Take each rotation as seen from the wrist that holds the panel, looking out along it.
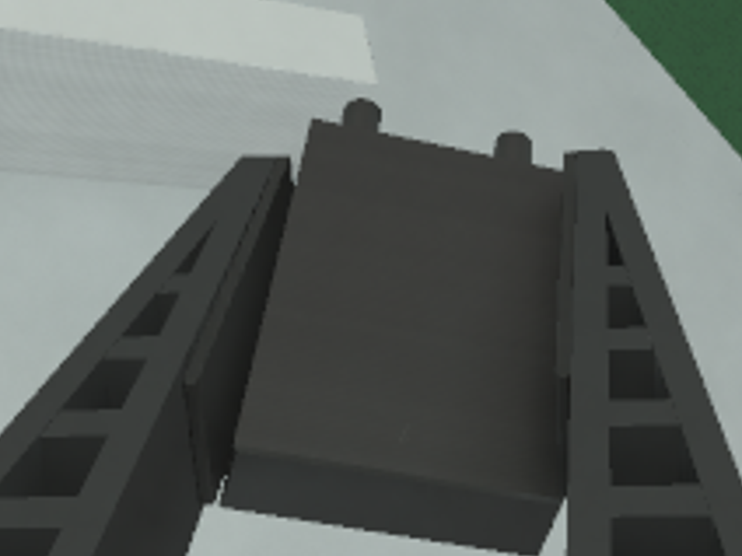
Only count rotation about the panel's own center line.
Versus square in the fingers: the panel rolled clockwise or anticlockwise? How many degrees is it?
Clockwise, 17 deg
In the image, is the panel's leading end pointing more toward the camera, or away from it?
Away
